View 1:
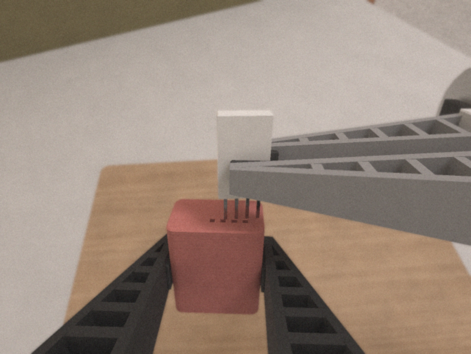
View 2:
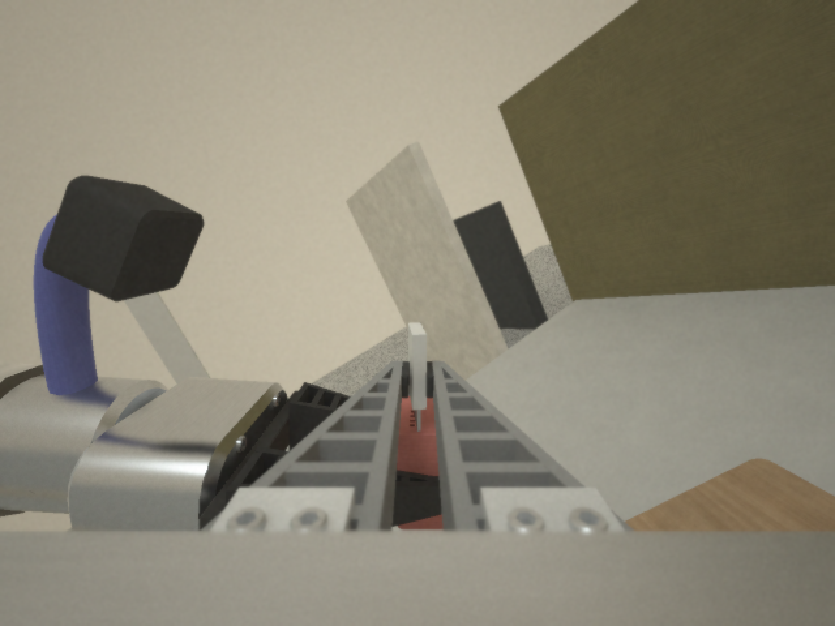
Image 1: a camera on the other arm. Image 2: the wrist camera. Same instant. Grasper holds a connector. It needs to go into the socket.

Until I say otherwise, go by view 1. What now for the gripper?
Roll the connector 6 degrees clockwise, as seen from its tail end. Shift the connector 4 mm left and 2 mm towards the camera. Then push it straight in.
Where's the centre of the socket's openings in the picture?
(228, 220)
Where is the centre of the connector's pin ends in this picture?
(241, 217)
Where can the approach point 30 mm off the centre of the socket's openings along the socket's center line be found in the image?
(229, 131)
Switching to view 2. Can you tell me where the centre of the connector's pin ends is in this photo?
(417, 423)
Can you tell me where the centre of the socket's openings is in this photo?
(412, 418)
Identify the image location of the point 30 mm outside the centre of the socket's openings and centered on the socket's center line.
(412, 338)
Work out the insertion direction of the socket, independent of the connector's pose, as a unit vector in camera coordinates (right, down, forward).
[0.00, 0.98, 0.21]
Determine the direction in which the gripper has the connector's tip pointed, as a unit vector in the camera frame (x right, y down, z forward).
[0.00, 0.98, 0.21]
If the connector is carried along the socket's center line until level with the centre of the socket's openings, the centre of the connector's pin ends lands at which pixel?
(417, 423)
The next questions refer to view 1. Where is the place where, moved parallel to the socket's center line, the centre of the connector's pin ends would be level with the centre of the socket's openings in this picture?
(241, 218)
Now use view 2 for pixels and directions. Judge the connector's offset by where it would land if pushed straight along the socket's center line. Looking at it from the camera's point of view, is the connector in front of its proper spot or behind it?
front
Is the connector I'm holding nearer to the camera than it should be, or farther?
It's nearer than it should be.
